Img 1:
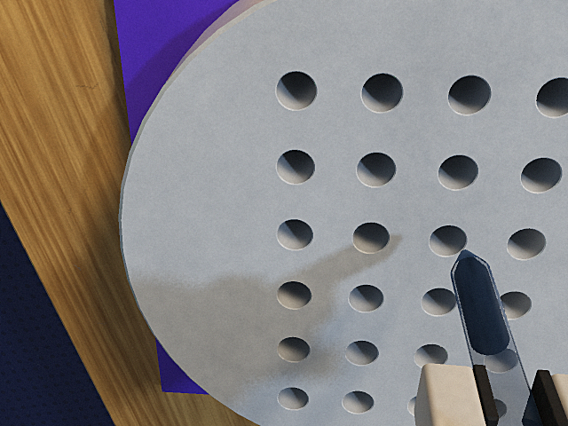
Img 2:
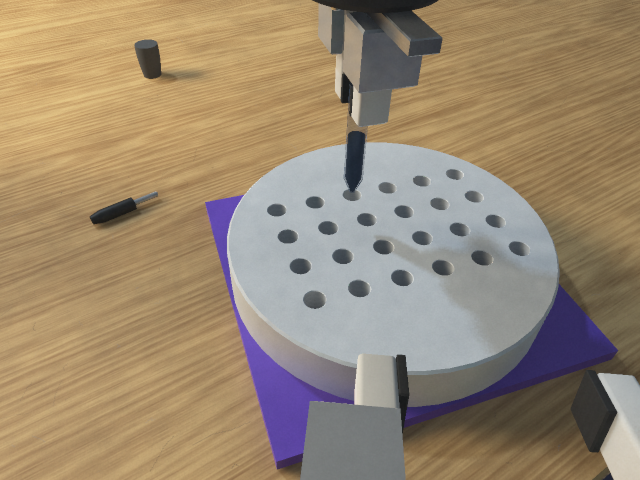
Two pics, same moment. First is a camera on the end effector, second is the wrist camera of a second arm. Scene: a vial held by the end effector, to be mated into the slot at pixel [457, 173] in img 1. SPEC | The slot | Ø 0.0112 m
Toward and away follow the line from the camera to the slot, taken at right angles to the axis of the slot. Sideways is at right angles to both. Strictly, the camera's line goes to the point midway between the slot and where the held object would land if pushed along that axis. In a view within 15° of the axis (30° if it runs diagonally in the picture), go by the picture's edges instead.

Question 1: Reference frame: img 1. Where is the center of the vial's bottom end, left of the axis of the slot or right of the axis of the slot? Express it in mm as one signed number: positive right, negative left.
-4.6
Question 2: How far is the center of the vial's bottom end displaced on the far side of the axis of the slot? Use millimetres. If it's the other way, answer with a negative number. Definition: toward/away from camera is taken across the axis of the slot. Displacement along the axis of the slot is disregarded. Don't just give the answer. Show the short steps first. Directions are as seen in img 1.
Img 1: leading end at (464, 253), slot at (457, 173)
Img 2: leading end at (352, 191), slot at (328, 227)
Let g be the gap along the axis, d the offset away from img 1's camera, and s the offset to the right in img 1
s ≈ -4.6 mm
In img 1 it looks 21.5 mm out along the axis: 0.48 g + 0.88 d + 0.02 s = 21.5
In img 2 it looks 20.2 mm out along the axis: 0.74 g + 0.46 d + 0.5 s = 20.2
Solving: g = 22.9 mm, d = 12.0 mm
Final answer: 12.0
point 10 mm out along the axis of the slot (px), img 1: (463, 189)
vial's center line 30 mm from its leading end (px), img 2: (355, 145)
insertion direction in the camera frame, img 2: [-0.02, 0.72, 0.69]
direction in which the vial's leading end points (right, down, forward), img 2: [-0.02, 0.72, 0.69]
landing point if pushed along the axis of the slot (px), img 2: (349, 222)
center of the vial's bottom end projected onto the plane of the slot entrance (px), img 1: (452, 211)
